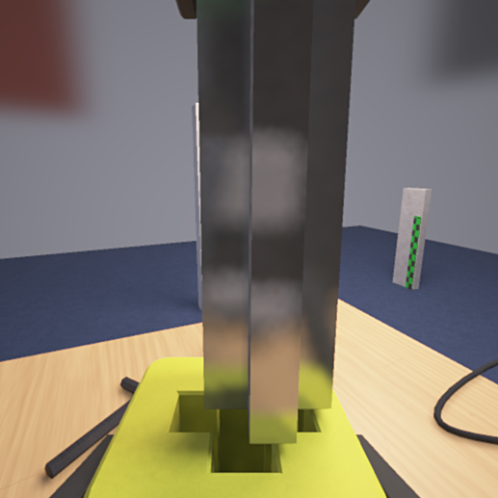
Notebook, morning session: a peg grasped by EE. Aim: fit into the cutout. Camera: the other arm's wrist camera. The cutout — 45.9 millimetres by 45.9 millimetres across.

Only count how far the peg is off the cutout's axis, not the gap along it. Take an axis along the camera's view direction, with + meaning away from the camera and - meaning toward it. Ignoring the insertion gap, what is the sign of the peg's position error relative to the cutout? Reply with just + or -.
+
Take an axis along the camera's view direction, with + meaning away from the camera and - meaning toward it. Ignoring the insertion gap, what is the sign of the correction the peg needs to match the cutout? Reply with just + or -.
-
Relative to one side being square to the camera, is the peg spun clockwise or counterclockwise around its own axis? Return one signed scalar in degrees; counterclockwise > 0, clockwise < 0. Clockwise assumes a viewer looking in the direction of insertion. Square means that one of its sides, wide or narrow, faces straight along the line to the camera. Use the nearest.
6.3
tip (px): (265, 398)
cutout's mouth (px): (242, 409)
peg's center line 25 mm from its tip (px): (267, 329)
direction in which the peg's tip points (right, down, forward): [0.00, 0.99, 0.17]
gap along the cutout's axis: 0.3 cm
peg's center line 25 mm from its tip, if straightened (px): (267, 329)
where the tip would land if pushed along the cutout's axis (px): (265, 405)
